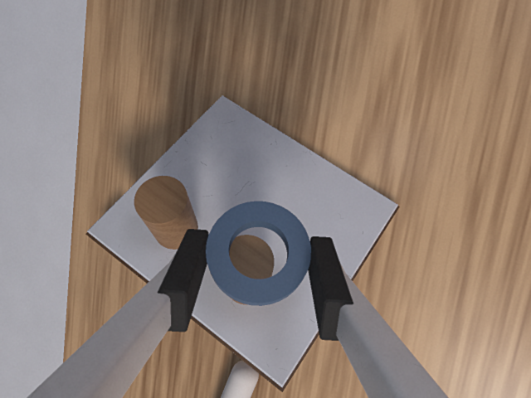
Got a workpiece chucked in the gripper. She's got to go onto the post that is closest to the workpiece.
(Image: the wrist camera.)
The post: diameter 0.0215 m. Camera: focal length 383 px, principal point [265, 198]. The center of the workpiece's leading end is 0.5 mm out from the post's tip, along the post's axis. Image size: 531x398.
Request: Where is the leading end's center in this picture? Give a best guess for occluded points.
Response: [258, 254]

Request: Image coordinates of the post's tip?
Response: [246, 261]

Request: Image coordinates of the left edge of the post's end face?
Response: [218, 261]

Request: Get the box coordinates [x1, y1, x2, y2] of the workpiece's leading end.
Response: [207, 207, 308, 305]

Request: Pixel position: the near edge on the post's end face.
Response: [245, 289]

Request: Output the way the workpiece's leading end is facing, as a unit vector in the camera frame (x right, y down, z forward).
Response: [-0.05, 0.41, 0.91]

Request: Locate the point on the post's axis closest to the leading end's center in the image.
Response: [246, 261]

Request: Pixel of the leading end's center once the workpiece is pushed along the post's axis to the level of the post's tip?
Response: [258, 254]

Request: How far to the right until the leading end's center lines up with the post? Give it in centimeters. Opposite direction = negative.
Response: -0.45

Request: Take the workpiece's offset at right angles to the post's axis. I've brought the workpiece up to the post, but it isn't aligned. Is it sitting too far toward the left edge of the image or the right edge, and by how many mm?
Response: The right edge, 4.5 mm

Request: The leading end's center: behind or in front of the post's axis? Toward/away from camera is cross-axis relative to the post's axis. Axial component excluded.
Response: behind

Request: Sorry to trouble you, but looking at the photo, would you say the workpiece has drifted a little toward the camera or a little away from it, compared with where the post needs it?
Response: away
